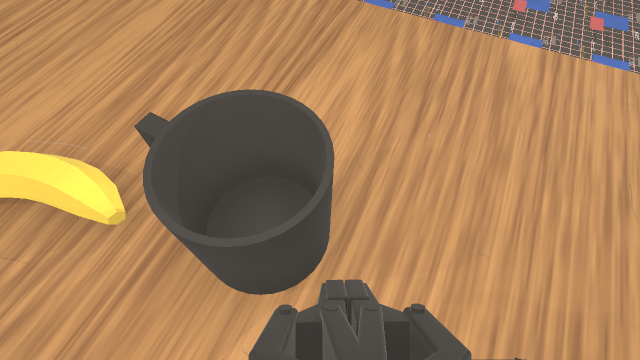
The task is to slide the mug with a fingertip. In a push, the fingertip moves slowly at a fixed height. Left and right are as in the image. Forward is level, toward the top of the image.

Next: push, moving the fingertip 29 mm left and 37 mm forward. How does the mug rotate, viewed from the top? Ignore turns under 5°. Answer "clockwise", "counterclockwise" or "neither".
neither

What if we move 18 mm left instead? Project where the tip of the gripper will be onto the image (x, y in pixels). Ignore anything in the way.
(300, 305)

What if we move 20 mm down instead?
(341, 313)
